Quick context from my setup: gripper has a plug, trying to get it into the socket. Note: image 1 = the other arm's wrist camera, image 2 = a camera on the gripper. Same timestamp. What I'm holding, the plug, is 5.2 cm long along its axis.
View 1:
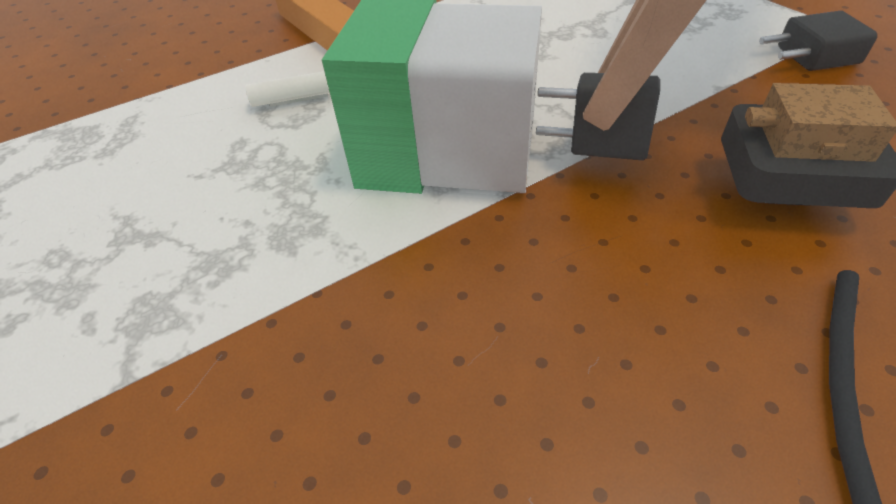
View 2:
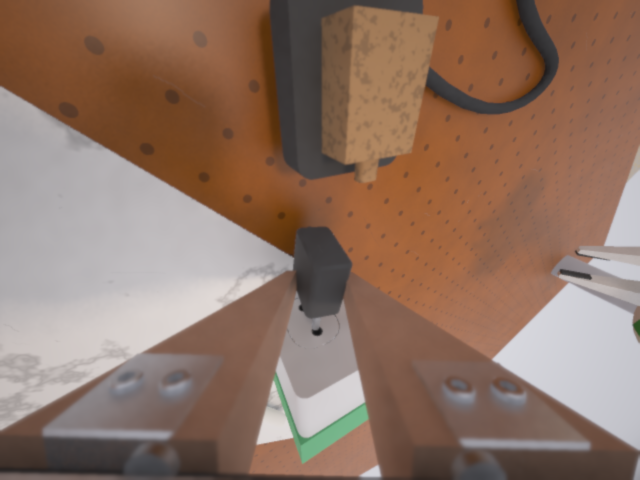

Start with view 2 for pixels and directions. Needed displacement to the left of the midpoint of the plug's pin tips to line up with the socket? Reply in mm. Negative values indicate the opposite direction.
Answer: 0.2

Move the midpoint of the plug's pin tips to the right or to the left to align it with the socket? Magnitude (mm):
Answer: Left, 0.2 mm

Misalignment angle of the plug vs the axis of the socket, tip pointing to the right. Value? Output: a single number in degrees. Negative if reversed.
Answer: -7

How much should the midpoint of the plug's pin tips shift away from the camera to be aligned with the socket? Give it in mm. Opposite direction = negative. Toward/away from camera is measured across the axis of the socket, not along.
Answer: -1.9

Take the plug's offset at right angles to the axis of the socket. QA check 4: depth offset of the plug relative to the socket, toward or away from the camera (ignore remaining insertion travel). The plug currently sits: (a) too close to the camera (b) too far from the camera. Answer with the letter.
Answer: b

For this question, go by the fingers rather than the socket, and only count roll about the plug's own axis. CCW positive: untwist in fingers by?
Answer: -20°

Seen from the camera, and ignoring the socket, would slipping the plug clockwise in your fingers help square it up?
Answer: Yes

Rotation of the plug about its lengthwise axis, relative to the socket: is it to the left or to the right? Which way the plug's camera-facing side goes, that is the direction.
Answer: Left
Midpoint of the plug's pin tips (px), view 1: (537, 111)
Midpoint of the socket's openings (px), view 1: (533, 107)
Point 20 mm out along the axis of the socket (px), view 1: (576, 109)
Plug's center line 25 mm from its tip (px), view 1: (591, 115)
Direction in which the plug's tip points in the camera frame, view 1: [-0.96, -0.14, 0.26]
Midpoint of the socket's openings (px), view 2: (309, 318)
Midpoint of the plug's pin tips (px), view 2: (310, 314)
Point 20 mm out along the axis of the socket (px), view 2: (309, 295)
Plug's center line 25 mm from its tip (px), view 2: (315, 284)
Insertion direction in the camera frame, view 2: [-0.02, 0.83, 0.56]
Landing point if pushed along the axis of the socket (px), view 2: (310, 316)
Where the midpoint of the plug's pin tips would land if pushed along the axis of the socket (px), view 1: (533, 111)

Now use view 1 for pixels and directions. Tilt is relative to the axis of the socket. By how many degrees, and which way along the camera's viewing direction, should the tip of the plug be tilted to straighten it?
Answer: 7° toward the camera

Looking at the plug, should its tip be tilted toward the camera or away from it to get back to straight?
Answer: toward
